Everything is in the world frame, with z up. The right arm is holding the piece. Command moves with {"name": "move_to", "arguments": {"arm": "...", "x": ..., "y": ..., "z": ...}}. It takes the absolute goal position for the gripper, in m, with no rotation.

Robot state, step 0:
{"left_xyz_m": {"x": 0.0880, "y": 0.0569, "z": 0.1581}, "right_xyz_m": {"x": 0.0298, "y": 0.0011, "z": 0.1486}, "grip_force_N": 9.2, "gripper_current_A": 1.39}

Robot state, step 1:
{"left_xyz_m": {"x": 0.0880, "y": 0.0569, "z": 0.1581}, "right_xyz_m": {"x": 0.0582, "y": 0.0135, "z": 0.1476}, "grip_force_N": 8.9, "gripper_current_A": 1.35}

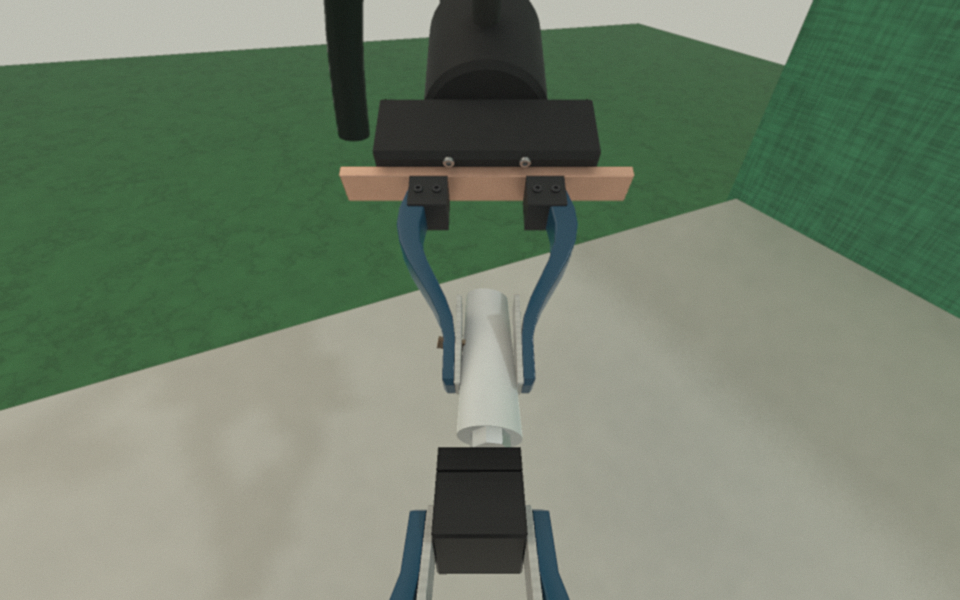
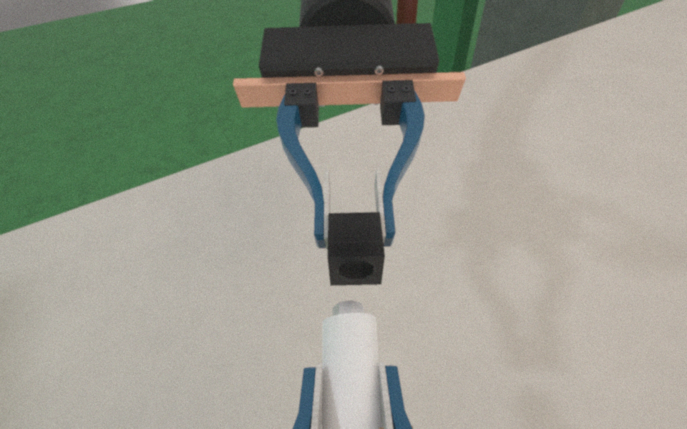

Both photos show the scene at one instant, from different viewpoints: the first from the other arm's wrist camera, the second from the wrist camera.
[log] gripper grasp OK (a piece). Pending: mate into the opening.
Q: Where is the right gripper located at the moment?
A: {"x": 0.0582, "y": 0.0135, "z": 0.1476}
